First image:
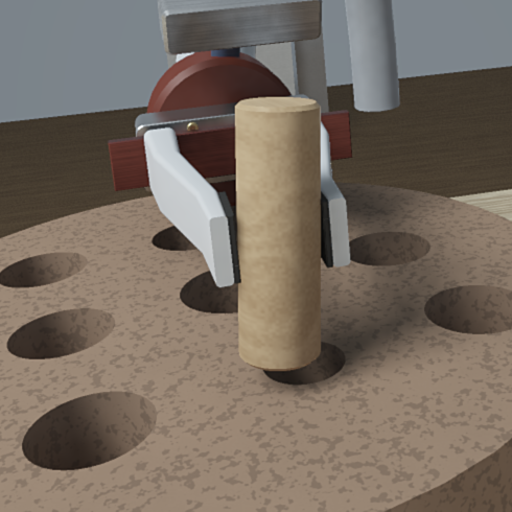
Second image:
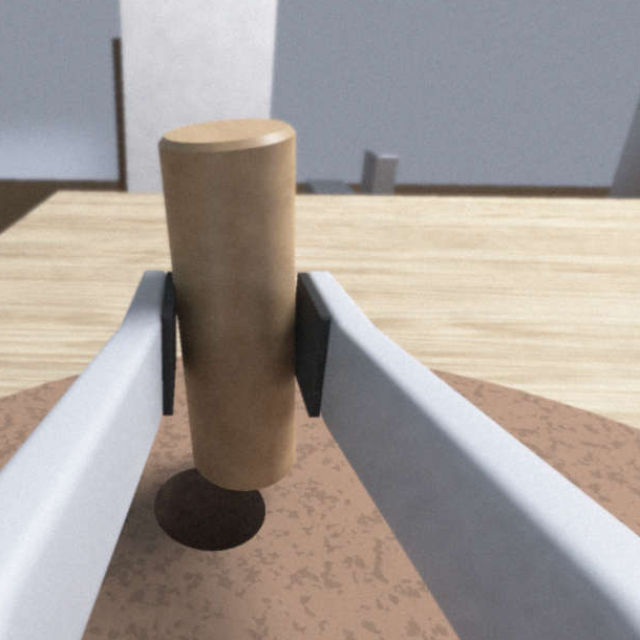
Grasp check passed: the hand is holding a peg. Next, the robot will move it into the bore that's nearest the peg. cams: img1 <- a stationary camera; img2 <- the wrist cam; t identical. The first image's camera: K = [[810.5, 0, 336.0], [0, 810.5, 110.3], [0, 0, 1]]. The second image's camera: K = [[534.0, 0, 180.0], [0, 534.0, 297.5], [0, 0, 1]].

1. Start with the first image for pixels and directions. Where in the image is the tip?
(280, 354)
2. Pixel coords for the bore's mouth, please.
(304, 361)
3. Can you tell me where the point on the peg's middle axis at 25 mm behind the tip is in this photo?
(279, 279)
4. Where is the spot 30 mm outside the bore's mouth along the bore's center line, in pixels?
(296, 279)
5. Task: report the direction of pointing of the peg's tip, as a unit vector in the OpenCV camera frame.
[0.00, 0.99, 0.14]
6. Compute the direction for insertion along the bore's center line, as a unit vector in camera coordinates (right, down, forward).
[0.07, 0.97, 0.22]
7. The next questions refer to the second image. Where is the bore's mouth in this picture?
(209, 505)
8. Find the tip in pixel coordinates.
(243, 455)
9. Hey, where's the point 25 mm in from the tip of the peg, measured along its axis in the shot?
(239, 375)
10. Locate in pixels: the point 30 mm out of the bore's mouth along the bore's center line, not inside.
(212, 405)
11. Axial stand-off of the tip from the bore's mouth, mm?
9.0 mm
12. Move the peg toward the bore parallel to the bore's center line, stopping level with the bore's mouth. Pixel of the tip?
(242, 482)
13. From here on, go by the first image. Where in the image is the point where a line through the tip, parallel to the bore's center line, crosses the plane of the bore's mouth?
(282, 379)
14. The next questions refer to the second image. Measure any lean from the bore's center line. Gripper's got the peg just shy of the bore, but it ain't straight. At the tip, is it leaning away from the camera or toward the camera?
Away
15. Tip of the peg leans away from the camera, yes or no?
Yes
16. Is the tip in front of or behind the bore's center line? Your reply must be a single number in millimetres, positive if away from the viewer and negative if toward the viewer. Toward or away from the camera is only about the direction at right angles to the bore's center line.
8.9
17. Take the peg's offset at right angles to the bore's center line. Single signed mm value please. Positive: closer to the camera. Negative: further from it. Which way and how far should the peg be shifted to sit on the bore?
8.9
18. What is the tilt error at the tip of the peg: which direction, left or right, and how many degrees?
Right, 5°
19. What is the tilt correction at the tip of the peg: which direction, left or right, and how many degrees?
Left, 5°
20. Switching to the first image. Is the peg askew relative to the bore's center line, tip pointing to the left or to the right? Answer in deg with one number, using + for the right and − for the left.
-5
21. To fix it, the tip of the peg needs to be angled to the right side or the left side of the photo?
It needs to be angled to the right side.
